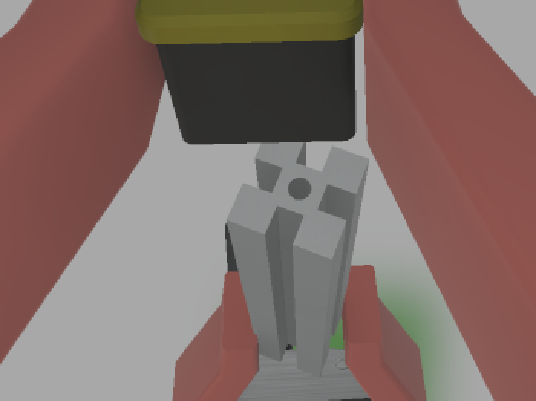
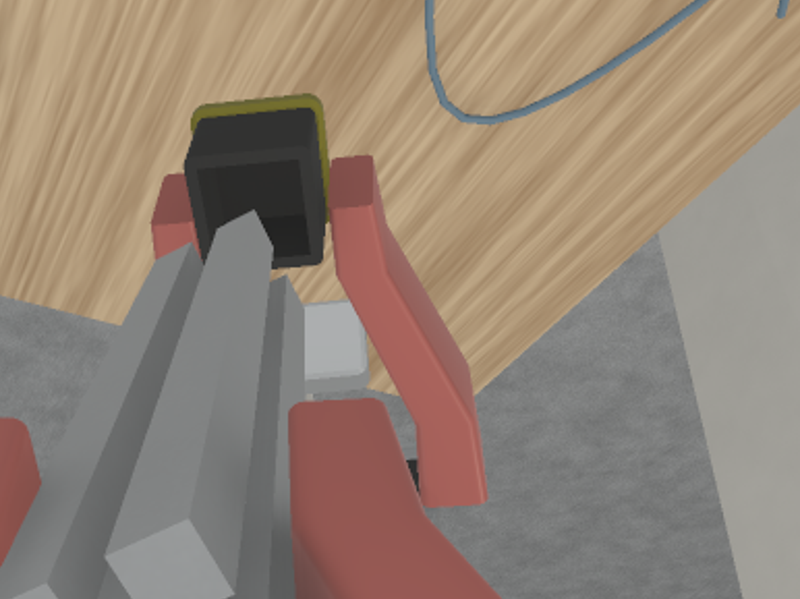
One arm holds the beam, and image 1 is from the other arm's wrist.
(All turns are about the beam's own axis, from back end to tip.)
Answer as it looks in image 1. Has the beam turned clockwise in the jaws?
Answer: yes
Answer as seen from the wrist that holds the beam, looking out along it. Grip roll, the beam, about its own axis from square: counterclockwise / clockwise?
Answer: counterclockwise
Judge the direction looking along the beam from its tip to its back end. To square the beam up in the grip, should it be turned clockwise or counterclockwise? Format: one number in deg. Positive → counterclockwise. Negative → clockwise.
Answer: 23
